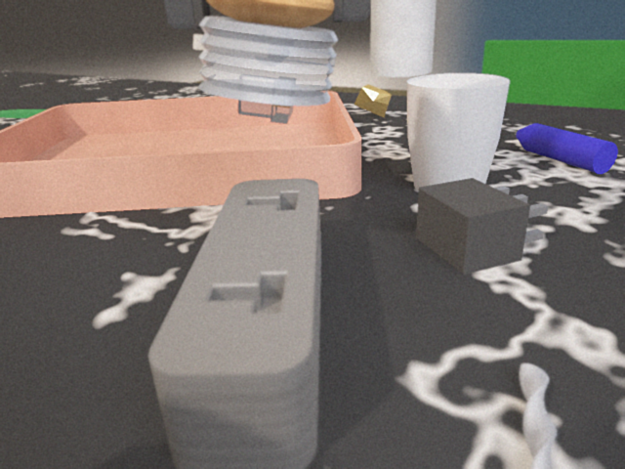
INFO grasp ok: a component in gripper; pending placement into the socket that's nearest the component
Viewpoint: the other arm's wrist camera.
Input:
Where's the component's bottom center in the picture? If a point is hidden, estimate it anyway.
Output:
[264, 116]

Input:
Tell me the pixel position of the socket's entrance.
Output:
[271, 200]

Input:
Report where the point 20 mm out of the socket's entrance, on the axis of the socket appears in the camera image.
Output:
[265, 125]

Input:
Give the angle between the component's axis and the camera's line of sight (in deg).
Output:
78

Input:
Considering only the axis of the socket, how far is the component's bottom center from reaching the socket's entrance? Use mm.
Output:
22.2 mm

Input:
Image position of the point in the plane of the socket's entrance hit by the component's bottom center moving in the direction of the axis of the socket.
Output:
[271, 200]

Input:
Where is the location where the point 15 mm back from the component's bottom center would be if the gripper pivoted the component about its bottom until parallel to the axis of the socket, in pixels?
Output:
[259, 51]

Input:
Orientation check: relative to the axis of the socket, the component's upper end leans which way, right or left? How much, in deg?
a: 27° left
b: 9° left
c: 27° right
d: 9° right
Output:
d

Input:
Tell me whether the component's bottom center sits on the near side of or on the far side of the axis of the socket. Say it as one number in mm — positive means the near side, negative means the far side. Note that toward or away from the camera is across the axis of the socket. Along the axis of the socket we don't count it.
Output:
-0.2

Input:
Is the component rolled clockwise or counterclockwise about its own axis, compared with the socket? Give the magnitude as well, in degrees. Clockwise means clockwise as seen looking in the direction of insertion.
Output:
2° clockwise

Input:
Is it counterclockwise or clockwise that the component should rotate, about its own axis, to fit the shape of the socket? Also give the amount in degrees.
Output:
2° counterclockwise
